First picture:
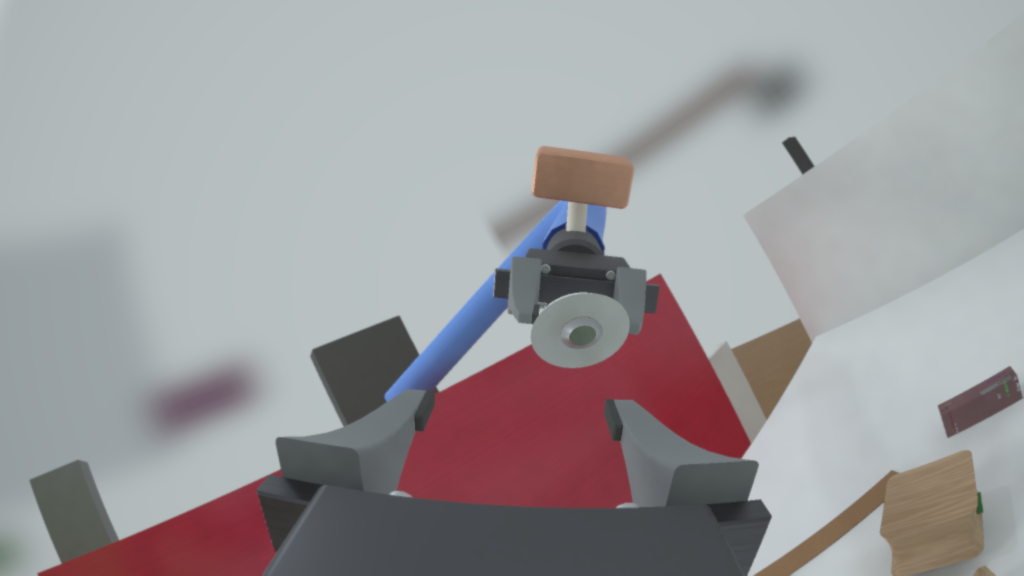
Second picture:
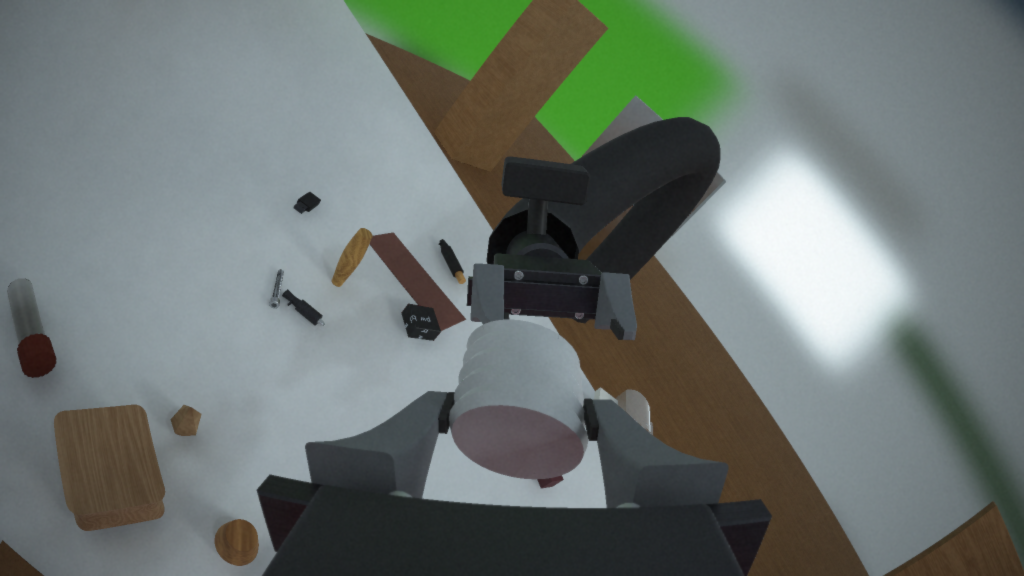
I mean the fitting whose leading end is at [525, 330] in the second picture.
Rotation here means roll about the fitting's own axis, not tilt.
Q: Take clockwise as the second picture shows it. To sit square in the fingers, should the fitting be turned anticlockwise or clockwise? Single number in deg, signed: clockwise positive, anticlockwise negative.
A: -20.2

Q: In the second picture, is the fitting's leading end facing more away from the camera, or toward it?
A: Away

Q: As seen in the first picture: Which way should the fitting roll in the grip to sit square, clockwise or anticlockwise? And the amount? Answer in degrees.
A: 20.2° clockwise
